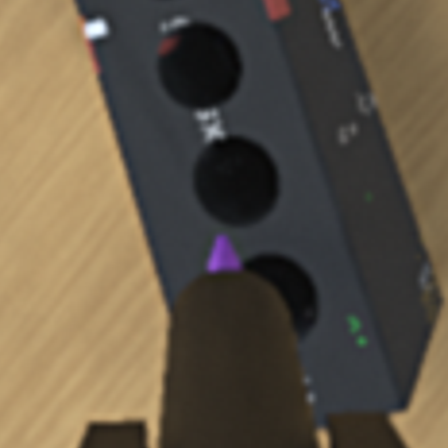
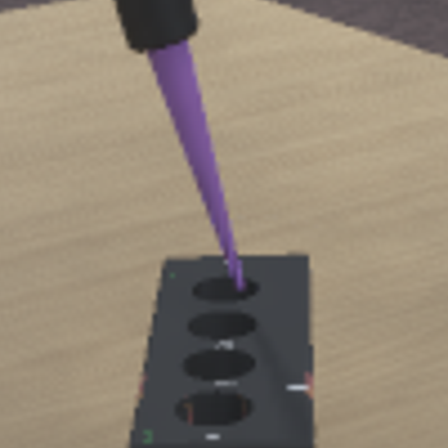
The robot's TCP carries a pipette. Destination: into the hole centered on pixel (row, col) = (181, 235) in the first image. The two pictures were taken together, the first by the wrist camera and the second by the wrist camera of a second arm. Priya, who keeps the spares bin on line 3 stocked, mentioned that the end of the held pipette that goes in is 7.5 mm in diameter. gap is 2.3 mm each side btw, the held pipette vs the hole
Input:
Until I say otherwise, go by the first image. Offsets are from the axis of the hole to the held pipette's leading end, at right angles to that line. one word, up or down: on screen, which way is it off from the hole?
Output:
down
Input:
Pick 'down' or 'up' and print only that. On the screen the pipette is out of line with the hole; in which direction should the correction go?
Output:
up
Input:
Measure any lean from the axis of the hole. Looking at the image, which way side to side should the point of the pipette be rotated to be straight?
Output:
Right
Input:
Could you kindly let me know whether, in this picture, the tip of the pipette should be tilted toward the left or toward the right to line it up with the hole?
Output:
The tip should be tilted toward the right.
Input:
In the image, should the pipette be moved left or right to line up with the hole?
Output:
Right
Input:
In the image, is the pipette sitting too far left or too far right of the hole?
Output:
Left
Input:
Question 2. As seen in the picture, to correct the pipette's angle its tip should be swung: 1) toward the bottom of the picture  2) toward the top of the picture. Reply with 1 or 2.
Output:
2
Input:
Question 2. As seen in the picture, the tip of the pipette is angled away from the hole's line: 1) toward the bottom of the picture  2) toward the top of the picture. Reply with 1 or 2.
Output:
1
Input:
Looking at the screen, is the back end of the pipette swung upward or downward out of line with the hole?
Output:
upward
